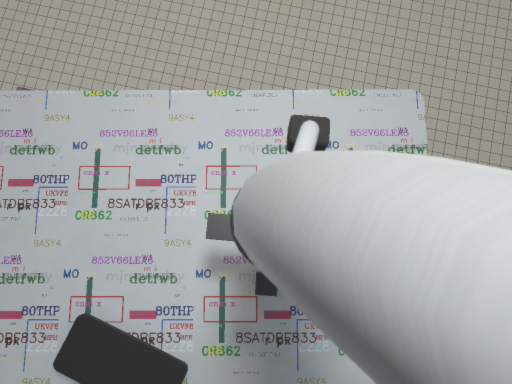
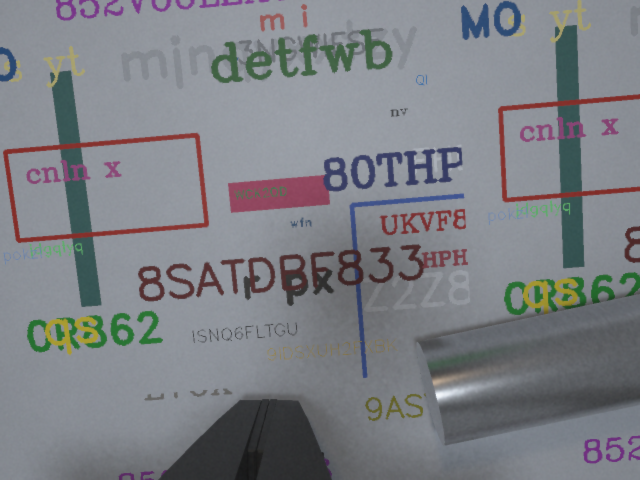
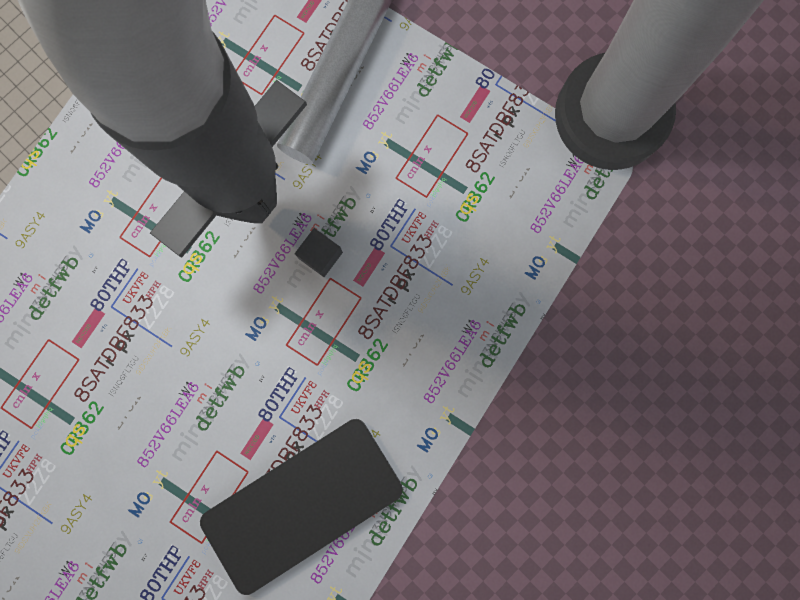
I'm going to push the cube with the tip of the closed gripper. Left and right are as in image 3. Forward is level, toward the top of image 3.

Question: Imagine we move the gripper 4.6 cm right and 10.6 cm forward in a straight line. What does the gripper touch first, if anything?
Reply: The solid steel rod
